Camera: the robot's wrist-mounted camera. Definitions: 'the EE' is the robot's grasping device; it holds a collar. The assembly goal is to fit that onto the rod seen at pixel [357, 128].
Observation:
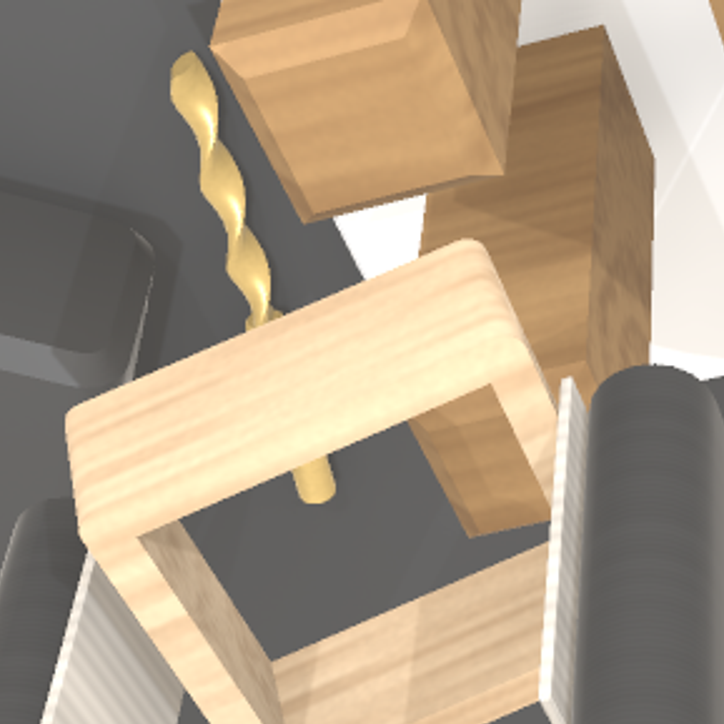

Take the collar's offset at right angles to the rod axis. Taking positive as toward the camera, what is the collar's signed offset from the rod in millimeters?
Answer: -21.7 mm
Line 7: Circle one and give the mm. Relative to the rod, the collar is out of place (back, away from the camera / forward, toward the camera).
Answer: Back, away from the camera, 21.7 mm
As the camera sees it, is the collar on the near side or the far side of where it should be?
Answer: the far side
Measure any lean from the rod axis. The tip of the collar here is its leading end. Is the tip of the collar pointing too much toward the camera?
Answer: No
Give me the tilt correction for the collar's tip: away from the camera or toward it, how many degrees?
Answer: Toward the camera, 9°
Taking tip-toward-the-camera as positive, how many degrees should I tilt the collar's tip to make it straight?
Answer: 9 degrees
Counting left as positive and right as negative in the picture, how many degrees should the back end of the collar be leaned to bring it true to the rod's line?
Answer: 14°
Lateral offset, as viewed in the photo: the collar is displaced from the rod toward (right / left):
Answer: Right
